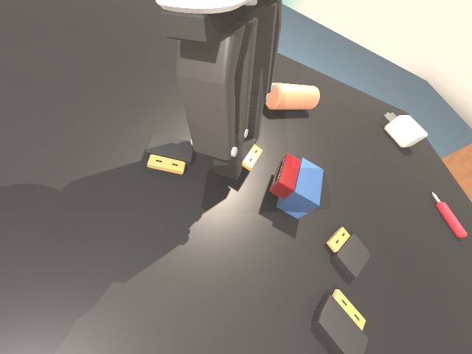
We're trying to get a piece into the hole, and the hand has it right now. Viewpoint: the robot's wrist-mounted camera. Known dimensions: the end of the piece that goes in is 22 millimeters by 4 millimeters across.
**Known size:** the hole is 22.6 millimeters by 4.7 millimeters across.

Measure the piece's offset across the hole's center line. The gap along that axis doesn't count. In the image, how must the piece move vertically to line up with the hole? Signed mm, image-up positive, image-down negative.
+1 mm
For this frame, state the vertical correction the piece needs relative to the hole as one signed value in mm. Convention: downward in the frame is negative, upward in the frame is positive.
+1 mm
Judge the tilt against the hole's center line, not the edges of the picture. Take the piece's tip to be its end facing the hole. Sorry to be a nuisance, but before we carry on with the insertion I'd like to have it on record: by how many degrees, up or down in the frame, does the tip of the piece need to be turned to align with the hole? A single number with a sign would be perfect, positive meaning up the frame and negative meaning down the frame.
+7°
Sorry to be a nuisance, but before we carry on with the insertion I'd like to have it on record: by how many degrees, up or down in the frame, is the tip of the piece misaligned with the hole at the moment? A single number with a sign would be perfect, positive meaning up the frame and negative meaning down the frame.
-7°
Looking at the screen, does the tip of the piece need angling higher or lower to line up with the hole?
Higher
